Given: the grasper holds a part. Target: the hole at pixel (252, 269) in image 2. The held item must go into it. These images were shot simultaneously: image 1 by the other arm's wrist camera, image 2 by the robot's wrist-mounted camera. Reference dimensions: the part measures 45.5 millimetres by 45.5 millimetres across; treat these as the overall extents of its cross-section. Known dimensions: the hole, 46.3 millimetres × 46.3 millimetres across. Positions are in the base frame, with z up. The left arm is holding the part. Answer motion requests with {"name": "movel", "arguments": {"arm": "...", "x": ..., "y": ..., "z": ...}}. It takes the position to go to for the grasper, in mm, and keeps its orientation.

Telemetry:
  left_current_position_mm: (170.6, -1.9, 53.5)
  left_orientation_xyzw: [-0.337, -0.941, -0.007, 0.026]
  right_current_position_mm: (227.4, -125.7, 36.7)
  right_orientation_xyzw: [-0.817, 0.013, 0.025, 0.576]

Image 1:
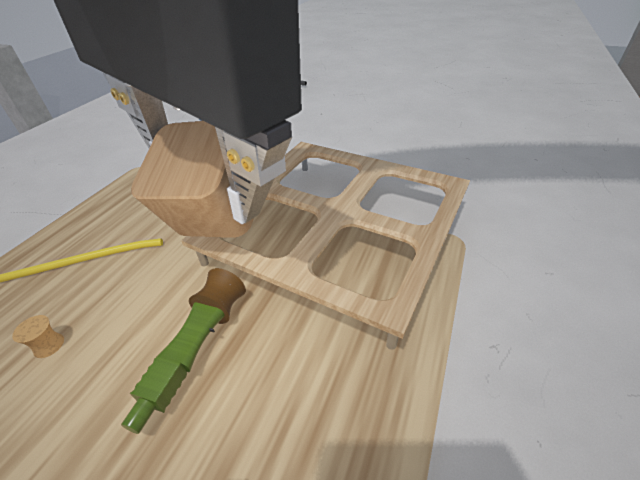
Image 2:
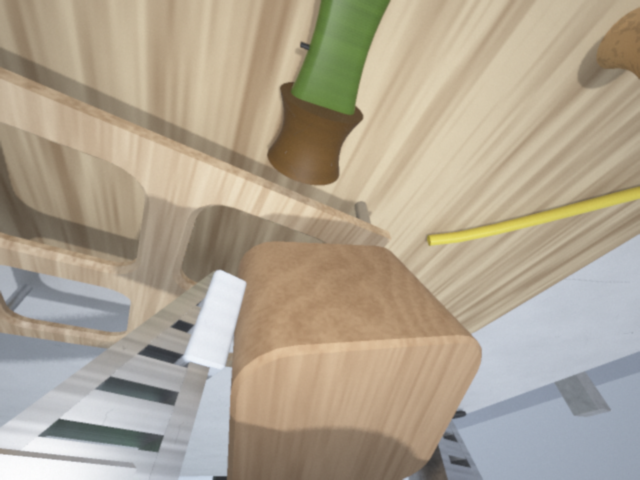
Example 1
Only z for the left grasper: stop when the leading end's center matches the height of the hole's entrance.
{"name": "movel", "arguments": {"arm": "left", "x": 170.6, "y": -1.9, "z": 32.2}}
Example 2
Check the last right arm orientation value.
[-0.817, 0.013, 0.025, 0.576]
